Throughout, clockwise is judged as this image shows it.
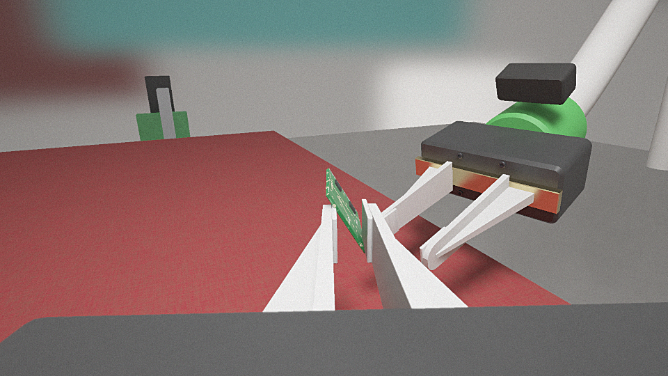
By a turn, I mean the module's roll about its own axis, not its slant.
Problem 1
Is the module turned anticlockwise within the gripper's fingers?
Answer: Yes

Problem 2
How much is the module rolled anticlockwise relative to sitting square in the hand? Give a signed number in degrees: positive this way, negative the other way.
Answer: +31.4
